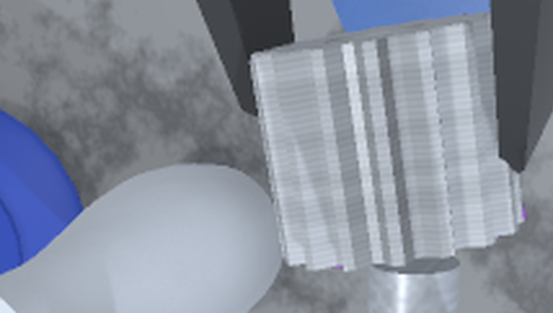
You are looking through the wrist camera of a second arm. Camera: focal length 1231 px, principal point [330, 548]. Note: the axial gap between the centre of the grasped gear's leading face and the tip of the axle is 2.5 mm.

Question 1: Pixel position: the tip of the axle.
[414, 261]

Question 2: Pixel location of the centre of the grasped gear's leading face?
[401, 238]

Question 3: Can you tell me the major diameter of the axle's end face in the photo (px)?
91

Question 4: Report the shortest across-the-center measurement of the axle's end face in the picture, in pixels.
25

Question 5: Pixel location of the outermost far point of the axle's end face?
[414, 249]

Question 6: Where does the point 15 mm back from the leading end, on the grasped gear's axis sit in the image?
[384, 108]

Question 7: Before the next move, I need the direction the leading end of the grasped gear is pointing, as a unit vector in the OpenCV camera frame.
[0.16, 0.89, 0.42]

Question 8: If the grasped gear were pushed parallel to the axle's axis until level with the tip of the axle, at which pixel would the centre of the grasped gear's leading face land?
[401, 259]

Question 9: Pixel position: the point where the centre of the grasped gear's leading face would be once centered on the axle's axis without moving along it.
[414, 240]

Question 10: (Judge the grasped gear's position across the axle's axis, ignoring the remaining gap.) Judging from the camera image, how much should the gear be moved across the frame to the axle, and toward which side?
2 mm toward the right

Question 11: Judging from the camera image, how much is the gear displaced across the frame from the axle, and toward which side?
2 mm toward the left

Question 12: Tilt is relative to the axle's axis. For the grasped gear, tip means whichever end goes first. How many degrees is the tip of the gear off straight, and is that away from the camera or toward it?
3°, toward the camera

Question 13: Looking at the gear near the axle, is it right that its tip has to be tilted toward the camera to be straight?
No

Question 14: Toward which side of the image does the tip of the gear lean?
Right
